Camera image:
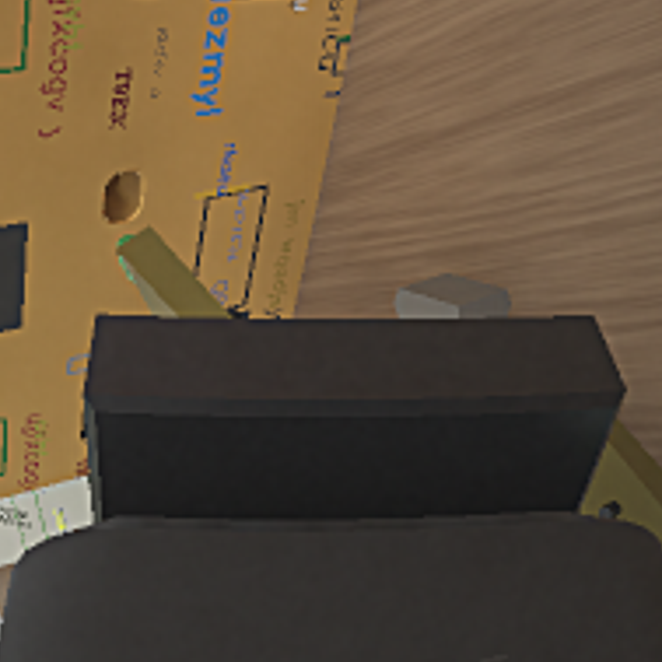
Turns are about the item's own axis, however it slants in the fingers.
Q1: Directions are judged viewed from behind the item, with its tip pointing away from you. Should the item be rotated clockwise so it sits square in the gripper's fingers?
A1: yes
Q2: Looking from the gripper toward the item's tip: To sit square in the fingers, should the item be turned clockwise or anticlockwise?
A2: clockwise
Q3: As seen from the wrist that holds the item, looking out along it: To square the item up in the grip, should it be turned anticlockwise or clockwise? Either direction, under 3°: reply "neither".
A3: clockwise
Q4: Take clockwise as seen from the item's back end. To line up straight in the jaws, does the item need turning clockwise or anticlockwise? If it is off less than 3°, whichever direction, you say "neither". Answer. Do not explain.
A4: clockwise
